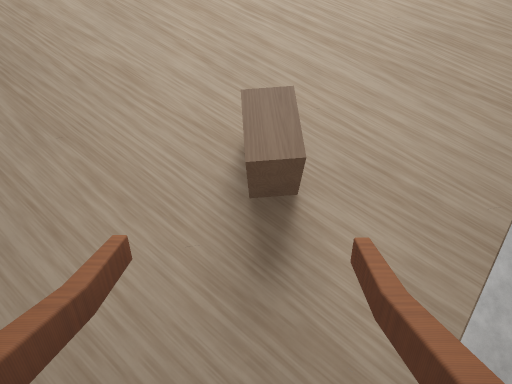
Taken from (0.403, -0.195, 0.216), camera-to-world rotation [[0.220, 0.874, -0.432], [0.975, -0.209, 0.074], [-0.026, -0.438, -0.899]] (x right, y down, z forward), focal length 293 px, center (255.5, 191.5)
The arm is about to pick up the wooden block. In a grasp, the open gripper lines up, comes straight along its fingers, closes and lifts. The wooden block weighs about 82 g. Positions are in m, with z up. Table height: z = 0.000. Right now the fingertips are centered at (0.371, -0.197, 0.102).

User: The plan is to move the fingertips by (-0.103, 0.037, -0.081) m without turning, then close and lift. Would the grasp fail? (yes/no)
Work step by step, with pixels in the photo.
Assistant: Open fingertips: (212, 142) and (322, 142)
Their height above the table: 0.021 m
Way in: clear.
The fingers overlap it by 0.053 m from their tips.
Width at the pads: 0.040 m
Once gripped, the pads press on it head-on.
Weight: about 82 g
Center of mass: (270, 144)
The pads can hold that.
Answer: no

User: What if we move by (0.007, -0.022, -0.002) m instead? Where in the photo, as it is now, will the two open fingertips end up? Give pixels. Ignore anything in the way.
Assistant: (77, 277) and (302, 281)

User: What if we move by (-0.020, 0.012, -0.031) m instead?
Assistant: (176, 222) and (344, 223)

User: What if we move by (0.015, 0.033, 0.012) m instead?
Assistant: (211, 258) and (467, 262)

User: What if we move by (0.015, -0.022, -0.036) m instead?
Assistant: (117, 307) and (299, 310)

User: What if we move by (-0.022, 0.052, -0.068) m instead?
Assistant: (252, 225) and (388, 226)
